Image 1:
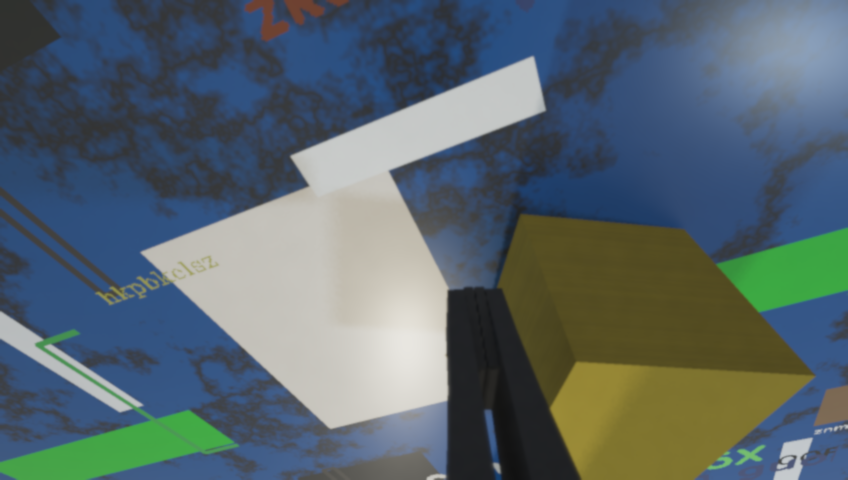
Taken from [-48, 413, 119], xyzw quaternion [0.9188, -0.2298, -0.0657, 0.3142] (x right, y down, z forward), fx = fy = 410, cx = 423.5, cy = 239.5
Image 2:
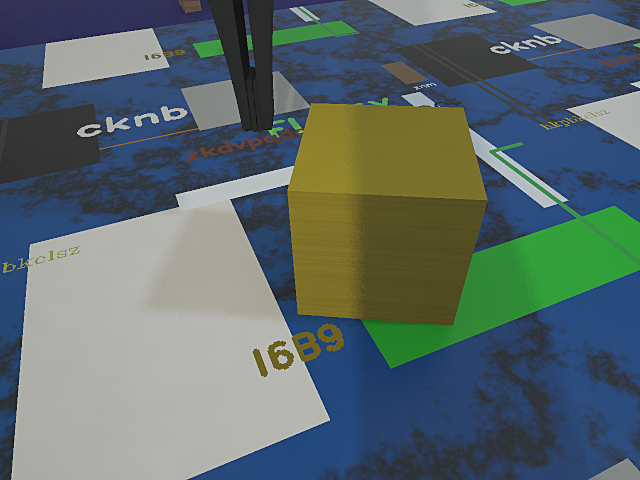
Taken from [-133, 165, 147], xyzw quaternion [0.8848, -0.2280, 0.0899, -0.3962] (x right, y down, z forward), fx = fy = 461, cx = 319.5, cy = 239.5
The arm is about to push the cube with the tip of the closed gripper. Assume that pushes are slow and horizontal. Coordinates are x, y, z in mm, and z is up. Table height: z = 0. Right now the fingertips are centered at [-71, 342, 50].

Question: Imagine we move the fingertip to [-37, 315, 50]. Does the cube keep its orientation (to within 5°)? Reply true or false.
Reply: false

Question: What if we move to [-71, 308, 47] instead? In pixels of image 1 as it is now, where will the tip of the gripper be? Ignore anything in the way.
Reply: [516, 369]

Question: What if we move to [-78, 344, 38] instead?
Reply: [438, 278]

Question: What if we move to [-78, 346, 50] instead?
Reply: [438, 306]

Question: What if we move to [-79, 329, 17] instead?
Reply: [453, 266]

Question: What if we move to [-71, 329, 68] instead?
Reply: [503, 401]

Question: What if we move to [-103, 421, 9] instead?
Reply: [195, 24]

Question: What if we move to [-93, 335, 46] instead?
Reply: [403, 338]
